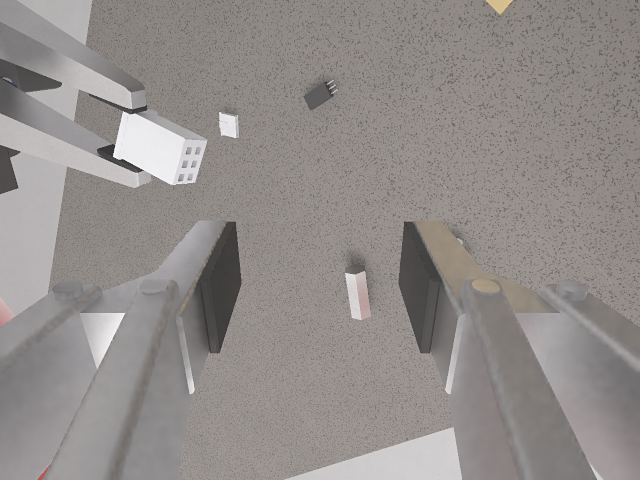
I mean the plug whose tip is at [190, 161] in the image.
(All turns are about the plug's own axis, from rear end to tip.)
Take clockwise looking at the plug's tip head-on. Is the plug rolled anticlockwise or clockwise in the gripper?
clockwise

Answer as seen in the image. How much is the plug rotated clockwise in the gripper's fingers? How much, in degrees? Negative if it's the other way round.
+19

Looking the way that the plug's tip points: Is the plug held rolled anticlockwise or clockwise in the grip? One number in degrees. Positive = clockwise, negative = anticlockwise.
-19
